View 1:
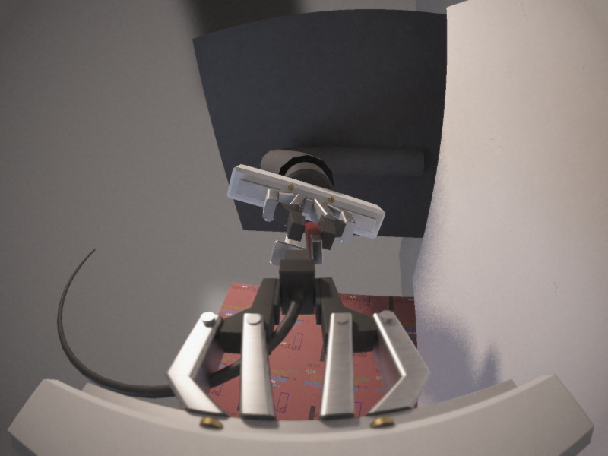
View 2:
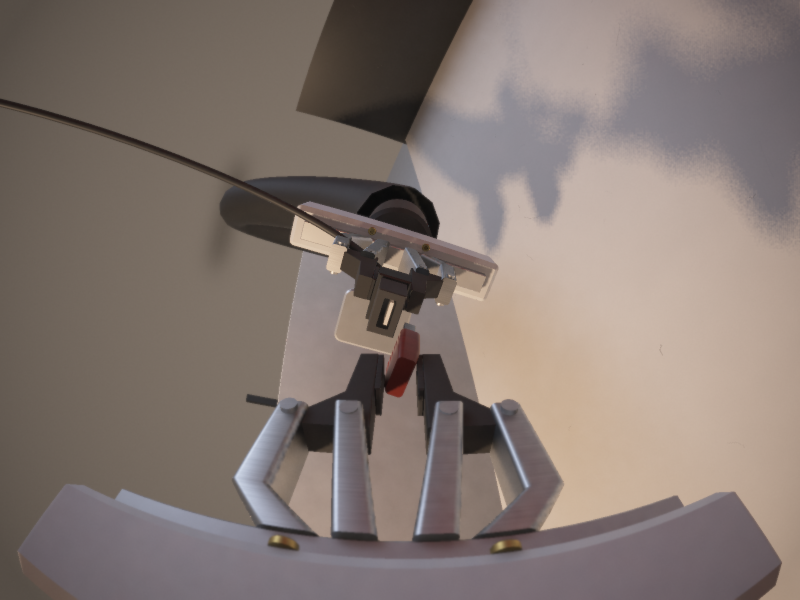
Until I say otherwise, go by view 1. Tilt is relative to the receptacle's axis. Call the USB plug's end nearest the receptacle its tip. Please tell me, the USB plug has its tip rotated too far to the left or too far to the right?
Too far to the right.

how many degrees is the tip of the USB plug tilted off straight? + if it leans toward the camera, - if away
+4°

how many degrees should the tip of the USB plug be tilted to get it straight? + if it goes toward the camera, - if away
-4°

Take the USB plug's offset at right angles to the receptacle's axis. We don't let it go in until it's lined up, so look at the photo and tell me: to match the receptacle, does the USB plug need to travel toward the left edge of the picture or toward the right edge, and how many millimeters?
Toward the left edge, 10.0 mm

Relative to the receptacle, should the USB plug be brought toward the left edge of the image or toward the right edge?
It should be brought toward the left edge.

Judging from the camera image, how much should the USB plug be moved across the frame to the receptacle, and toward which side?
10.0 mm toward the left

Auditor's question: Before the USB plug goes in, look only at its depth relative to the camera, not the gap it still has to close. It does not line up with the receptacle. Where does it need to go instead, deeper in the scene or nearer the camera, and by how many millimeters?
Deeper in the scene, 6.1 mm

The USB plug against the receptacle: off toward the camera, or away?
toward the camera
